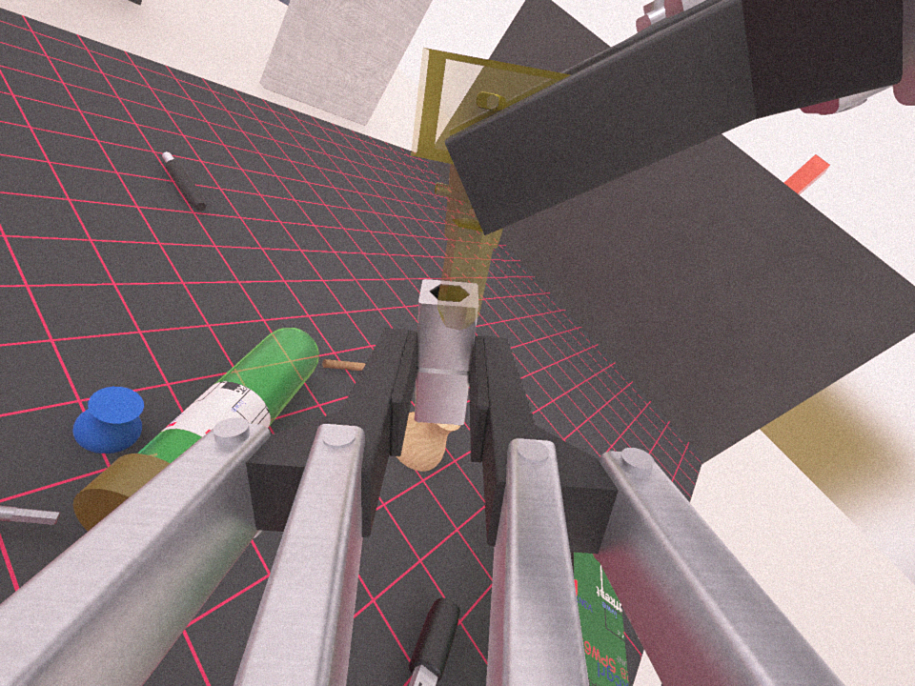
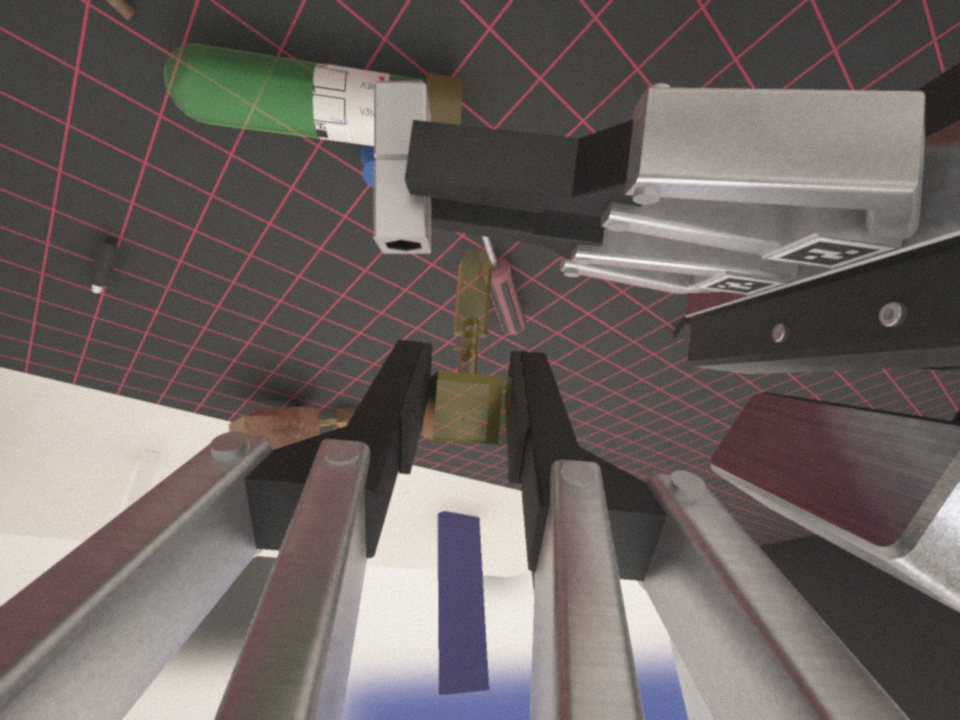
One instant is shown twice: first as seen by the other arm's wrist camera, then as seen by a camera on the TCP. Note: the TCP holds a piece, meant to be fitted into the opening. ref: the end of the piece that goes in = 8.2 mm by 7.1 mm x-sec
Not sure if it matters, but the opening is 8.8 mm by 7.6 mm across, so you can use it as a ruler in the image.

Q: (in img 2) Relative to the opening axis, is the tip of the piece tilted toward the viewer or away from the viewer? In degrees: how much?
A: away, 5°
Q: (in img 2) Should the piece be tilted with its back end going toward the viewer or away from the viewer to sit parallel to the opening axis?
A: away
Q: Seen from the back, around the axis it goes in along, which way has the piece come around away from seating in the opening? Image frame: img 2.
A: Clockwise
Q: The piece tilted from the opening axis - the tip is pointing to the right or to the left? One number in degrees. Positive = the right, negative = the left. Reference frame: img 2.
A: 5
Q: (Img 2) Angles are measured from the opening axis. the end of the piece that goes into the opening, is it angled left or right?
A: right
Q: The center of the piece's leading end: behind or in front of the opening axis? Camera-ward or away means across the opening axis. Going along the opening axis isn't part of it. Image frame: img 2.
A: in front
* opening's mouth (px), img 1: [449, 292]
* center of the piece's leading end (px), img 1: [455, 323]
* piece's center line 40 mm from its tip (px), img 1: [499, 88]
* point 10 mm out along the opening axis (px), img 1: [452, 251]
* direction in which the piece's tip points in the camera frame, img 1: [-0.17, 0.86, 0.48]
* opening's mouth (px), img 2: [403, 245]
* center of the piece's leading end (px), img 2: [476, 253]
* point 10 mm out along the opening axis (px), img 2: [403, 288]
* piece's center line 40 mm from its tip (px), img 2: [463, 427]
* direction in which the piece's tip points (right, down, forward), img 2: [0.07, -0.99, 0.14]
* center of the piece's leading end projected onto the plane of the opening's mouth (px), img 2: [476, 243]
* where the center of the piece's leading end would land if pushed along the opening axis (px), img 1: [454, 333]
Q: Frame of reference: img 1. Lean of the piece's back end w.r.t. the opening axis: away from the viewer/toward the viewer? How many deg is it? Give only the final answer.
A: away, 5°
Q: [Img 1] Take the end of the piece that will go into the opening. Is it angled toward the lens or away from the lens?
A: Toward the lens
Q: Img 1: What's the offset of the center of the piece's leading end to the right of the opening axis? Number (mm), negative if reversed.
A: 1.8
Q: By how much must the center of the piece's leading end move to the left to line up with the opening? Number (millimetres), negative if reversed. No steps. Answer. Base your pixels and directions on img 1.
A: 1.8
